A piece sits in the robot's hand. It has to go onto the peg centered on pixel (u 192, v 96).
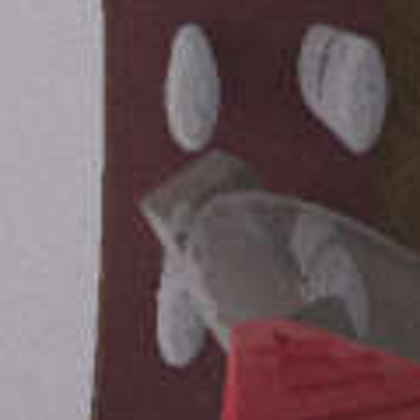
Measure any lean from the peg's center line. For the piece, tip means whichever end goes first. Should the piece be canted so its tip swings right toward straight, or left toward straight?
Right
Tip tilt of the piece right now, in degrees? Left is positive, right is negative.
+20°
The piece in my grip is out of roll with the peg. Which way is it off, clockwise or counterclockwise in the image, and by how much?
Counterclockwise, by 30°.
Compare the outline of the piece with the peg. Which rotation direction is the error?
Counterclockwise
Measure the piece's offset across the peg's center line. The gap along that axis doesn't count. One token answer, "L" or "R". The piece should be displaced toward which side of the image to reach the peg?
L
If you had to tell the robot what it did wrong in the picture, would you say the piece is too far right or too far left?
I'd say it's too far right.
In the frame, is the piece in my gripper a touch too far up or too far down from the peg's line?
down
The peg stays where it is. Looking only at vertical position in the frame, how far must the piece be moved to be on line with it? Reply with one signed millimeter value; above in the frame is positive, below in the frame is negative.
+17.1 mm
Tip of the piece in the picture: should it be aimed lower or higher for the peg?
higher
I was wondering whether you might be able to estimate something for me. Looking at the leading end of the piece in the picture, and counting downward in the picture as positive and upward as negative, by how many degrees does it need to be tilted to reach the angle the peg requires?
-2°
